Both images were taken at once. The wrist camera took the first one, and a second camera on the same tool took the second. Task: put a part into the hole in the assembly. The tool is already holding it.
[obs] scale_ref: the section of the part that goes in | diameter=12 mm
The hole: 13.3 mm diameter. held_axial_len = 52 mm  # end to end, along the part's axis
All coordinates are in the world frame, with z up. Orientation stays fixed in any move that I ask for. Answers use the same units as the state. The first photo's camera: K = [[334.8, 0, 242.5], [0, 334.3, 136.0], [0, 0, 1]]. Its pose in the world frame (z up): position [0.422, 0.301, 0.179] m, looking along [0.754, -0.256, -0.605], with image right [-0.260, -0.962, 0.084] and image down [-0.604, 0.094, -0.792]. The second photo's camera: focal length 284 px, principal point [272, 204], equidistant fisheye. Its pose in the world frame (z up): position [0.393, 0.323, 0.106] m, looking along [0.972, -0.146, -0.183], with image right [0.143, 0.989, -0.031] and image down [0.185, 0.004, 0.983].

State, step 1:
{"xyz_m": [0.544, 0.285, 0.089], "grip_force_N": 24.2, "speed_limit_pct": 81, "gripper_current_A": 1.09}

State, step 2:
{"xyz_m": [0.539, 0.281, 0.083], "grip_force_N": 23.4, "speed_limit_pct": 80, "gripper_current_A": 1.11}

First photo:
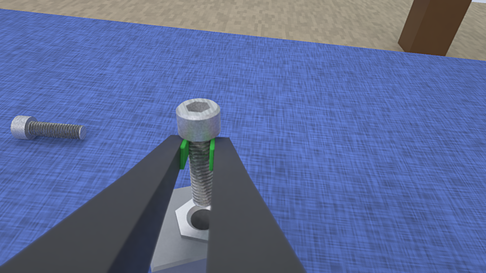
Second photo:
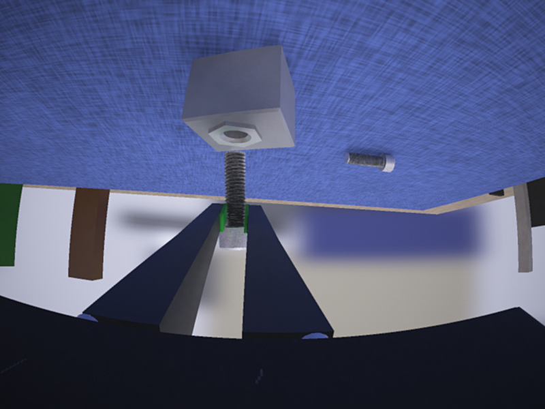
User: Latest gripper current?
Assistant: 1.11 A
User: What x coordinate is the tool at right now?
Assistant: 0.539
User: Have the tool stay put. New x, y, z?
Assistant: [0.539, 0.281, 0.083]
